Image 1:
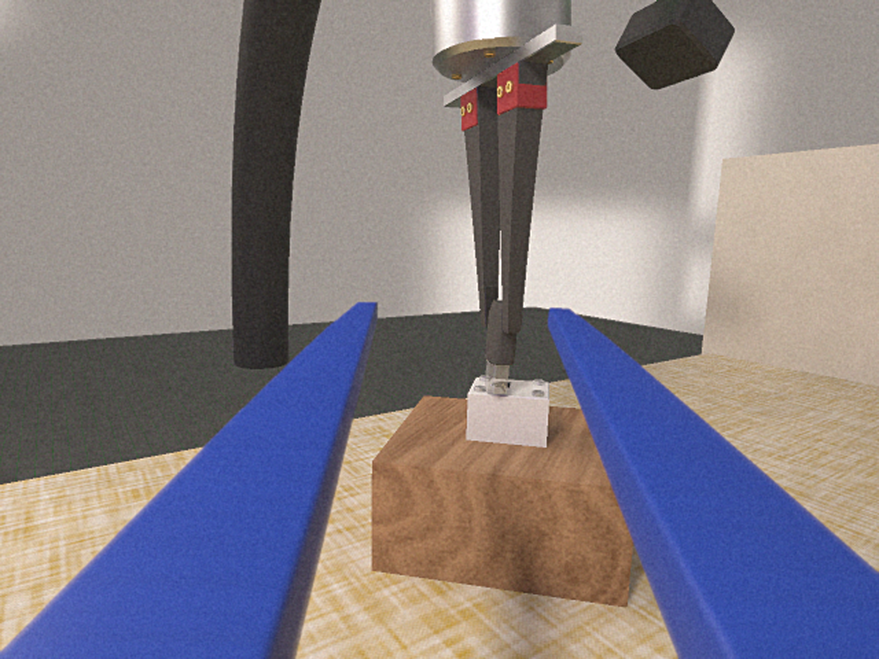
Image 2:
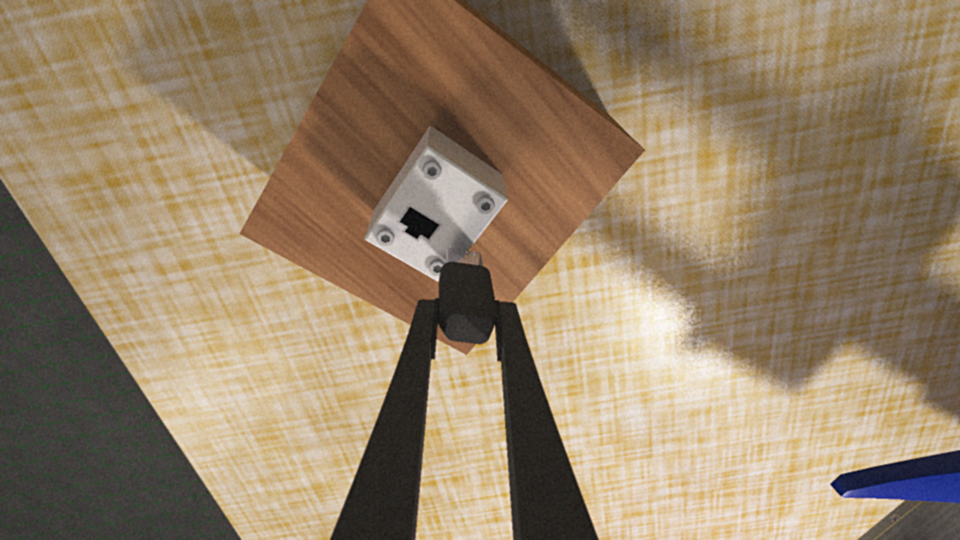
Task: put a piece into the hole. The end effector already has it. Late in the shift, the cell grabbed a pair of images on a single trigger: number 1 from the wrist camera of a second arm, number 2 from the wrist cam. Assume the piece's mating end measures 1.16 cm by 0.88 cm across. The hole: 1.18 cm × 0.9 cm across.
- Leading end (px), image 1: (496, 390)
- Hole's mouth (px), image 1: (503, 384)
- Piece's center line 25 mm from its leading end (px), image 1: (501, 341)
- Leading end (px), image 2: (462, 258)
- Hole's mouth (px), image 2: (419, 223)
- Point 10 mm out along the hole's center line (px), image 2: (417, 236)
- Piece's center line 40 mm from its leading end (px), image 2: (467, 320)
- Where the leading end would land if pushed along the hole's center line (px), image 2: (462, 255)
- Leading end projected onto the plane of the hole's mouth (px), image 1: (496, 394)
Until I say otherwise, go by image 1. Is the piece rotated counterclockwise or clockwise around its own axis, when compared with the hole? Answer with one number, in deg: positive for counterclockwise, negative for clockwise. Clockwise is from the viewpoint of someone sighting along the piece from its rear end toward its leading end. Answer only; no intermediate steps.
24
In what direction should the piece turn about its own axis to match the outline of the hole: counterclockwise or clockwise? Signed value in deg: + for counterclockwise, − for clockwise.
-24
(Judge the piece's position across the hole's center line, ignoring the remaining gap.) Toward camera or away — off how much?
18.9 mm toward the camera.
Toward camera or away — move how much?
18.9 mm away from the camera.
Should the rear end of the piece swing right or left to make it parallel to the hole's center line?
Left
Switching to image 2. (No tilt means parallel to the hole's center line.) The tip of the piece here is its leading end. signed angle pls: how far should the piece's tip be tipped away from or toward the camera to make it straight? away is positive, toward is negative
-2°
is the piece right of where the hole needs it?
yes
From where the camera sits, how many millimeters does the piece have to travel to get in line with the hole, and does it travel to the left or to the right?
15.3 mm, to the left
